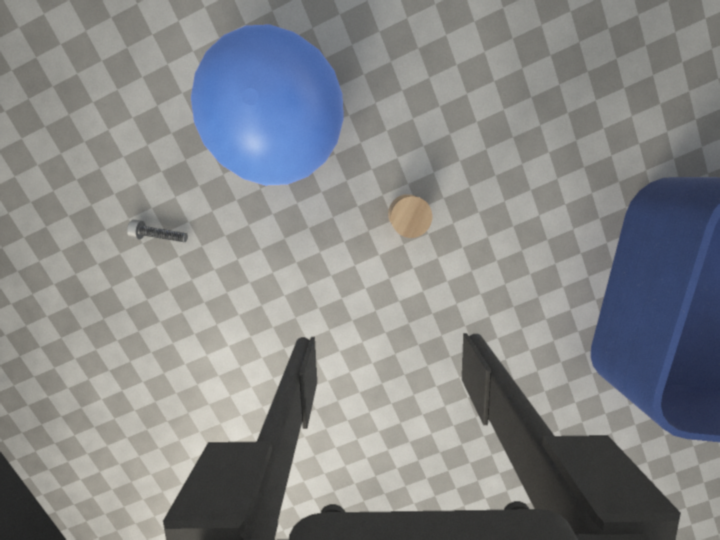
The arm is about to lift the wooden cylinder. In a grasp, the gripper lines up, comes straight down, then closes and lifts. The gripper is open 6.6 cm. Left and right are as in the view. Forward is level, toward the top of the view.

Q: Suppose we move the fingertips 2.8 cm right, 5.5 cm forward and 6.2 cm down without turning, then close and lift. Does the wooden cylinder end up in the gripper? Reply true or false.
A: true

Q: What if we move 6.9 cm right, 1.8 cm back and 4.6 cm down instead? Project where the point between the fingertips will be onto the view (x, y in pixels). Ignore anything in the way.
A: [503, 351]

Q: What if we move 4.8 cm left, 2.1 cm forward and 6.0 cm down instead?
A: [302, 278]

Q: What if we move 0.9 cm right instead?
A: [409, 358]

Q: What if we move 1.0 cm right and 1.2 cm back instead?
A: [410, 381]
